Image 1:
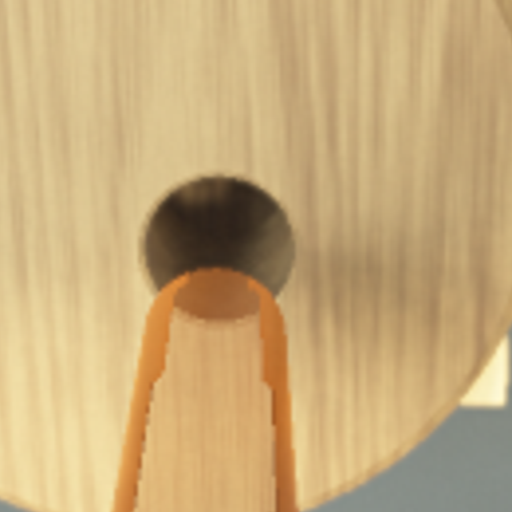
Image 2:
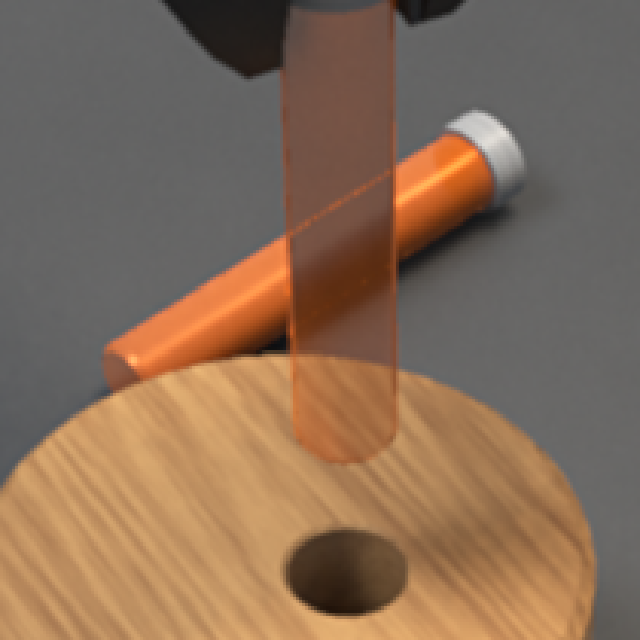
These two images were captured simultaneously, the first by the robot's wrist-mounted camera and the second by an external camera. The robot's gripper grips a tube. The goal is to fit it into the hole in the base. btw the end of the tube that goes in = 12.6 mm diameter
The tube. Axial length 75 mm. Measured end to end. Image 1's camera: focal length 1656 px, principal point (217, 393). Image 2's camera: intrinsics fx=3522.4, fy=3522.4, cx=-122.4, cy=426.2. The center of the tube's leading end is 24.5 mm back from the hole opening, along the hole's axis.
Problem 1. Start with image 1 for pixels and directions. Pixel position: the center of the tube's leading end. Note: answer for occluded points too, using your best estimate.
(215, 333)

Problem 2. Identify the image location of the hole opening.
(219, 251)

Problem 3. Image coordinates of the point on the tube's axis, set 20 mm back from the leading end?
(210, 417)

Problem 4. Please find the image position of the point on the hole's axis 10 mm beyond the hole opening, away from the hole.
(217, 280)

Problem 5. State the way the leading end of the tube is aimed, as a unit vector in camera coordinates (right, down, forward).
[0.02, -0.36, 0.93]

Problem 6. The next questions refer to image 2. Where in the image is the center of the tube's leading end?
(345, 431)

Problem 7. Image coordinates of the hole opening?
(347, 569)

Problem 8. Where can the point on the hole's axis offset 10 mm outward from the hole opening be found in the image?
(345, 513)

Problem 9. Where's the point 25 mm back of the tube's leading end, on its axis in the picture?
(342, 277)

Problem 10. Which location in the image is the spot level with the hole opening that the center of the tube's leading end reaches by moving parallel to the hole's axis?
(349, 570)

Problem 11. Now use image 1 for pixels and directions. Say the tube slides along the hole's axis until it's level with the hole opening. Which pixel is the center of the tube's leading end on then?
(220, 255)

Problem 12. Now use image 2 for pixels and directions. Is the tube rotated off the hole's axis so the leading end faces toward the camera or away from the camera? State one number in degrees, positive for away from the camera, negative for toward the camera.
0

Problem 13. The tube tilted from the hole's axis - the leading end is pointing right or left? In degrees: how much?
0 degrees
